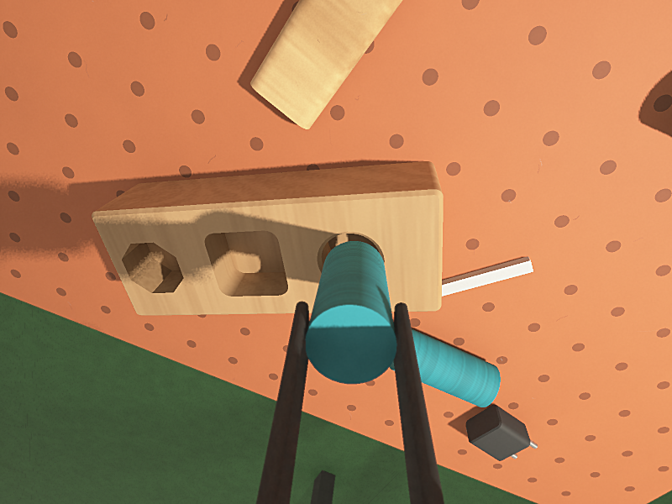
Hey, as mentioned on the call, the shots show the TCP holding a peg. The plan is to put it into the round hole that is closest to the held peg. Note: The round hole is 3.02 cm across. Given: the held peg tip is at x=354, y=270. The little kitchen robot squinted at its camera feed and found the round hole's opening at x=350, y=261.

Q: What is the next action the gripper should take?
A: Swing the peg's rear end 2 degrees left and 12 degrees away from the camera, pivoting on its leading end. Move the peg 2.4 mm left. Then guide it straight in.
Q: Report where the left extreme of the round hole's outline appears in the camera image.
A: x=321, y=256
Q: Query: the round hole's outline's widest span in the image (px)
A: 60 px
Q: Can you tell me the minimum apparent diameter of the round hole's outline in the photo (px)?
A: 50 px
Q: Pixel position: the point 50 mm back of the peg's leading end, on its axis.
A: x=351, y=321
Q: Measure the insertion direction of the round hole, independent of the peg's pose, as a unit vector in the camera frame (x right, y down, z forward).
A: [0.12, -0.50, 0.86]
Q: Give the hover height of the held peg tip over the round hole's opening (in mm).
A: 7.7 mm
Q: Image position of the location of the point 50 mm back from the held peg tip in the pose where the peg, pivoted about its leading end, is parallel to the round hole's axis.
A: x=342, y=342
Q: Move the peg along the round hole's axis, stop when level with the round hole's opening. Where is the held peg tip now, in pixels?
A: x=355, y=261
